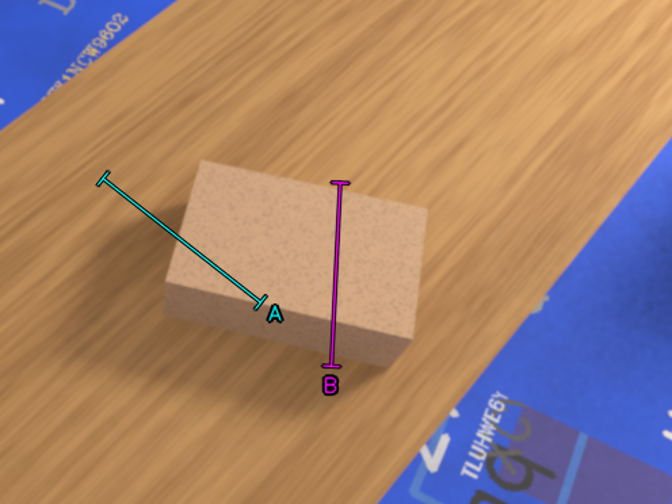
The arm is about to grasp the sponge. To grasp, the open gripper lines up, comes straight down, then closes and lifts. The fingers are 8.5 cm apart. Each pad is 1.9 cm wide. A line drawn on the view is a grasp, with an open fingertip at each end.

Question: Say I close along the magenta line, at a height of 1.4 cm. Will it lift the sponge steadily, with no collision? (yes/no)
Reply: yes
